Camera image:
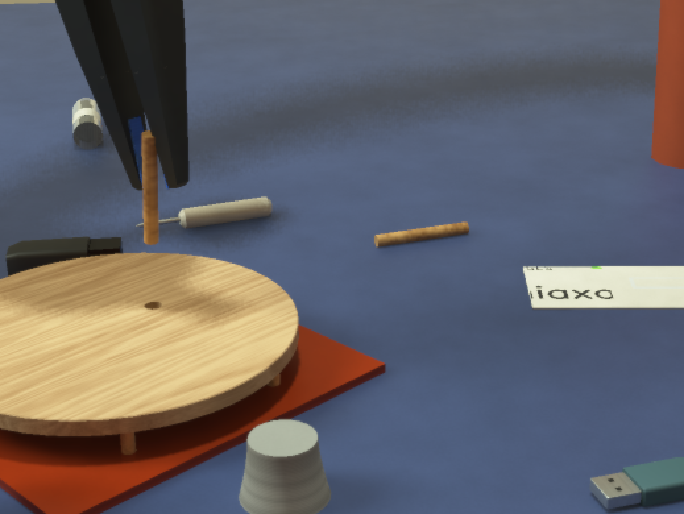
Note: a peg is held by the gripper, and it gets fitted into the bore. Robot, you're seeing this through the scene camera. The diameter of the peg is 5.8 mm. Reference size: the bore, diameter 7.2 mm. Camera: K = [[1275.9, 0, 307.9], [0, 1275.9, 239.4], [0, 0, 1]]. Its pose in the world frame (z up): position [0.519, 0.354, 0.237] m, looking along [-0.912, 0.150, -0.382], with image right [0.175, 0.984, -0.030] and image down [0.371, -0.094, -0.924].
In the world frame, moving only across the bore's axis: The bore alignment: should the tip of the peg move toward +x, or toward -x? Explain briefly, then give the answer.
Move to the right ≈ -1.3 mm, along [0.03, 1.00, 0.00]
Move away from the viewer ≈ -2.7 mm, along [-1.00, 0.03, 0.00]
x: -1.3 × 0.03 + -2.7 × -1.0 = 2.7 mm
So: +x
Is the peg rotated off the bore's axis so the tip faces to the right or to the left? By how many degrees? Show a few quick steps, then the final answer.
Tip at (151, 240)
30 mm back along its center line: (150, 173)
If it were straight, that would be at (145, 168)
The difference has a component of 4.4 px to the right
At about 2.65 px/mm, that's 4.4 / 2.65 = 1.7 mm
Its tail end leans asin(1.7 / 30) = 3° that way, so its tip points to the left
So: 3 degrees left
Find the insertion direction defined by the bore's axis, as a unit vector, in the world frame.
[0.00, 0.00, -1.00]
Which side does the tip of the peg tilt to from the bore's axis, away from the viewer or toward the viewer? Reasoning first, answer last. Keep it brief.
Tip at (151, 240)
30 mm back along its center line: (150, 173)
If it were straight, that would be at (145, 168)
The difference has a component of 4.5 px toward the viewer
At about 0.86 px/mm, that's 4.5 / 0.86 = 5.2 mm
Its tail end leans asin(5.2 / 30) = 10° that way, so its tip points away from the viewer
So: Away
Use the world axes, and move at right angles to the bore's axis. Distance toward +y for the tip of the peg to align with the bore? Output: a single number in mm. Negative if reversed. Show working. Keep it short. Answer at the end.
Move to the right ≈ -1.3 mm, along [0.03, 1.00, 0.00]
Move away from the viewer ≈ -2.7 mm, along [-1.00, 0.03, 0.00]
y: -1.3 × 1.0 + -2.7 × 0.03 = -1.4 mm
So: -1.4
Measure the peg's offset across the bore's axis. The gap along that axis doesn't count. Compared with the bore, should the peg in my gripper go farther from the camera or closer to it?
It should go closer to the camera.
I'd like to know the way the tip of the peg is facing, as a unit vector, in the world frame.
[-0.18, -0.05, -0.98]
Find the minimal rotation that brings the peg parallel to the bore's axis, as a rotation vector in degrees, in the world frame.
[3, -10, 0]
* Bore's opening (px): (153, 305)
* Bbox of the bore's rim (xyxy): [144, 301, 162, 309]
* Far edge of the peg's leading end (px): (151, 236)
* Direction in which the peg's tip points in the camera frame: [-0.05, 0.85, 0.53]
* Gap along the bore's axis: 26.5 mm
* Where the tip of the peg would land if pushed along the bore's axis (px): (156, 302)
